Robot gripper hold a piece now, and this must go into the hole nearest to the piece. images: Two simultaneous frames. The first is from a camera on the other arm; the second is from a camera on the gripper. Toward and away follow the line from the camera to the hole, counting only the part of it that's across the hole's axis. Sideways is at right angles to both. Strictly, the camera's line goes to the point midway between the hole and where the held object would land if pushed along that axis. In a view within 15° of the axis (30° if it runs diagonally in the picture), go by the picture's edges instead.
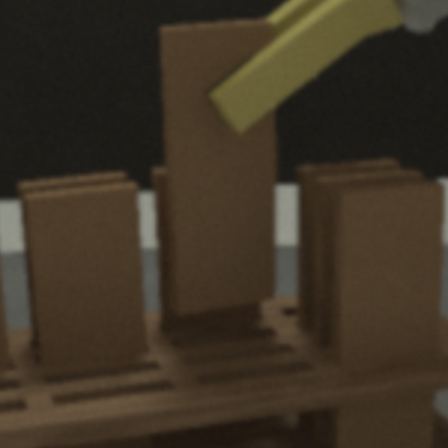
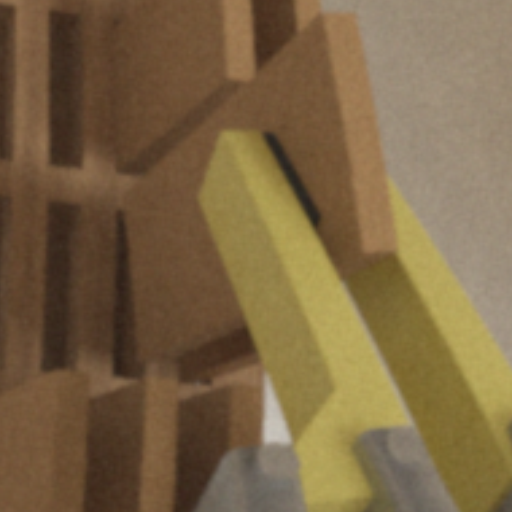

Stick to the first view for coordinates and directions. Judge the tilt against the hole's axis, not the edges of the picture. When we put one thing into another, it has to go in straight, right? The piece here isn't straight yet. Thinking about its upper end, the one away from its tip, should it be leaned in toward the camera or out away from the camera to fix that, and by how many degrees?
Out away from the camera, 2 degrees.

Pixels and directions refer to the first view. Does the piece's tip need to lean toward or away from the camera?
It needs to lean toward the camera.

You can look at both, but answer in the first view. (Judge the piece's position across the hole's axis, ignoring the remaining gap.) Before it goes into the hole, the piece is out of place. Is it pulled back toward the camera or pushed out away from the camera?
Pulled back

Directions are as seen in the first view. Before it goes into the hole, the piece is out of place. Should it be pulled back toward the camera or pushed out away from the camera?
Pushed out

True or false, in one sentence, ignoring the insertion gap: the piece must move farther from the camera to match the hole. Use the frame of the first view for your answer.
True, it must move farther from the camera.

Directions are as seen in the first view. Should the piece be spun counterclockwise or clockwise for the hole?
Clockwise

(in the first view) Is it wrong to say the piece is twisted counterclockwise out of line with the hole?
No
